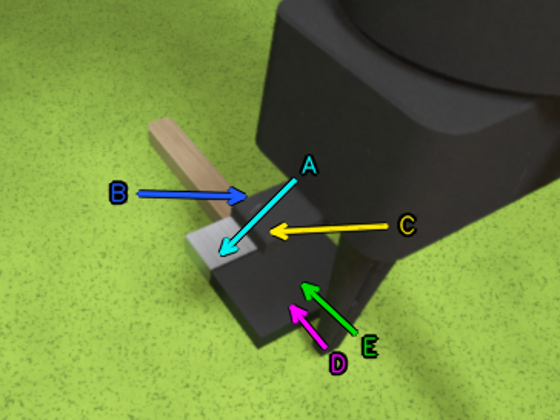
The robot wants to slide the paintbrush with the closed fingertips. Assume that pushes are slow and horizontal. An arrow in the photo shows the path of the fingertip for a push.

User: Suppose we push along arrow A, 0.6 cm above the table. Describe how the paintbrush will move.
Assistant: It slides, and turns counterclockwise by about 15° (seen from above).
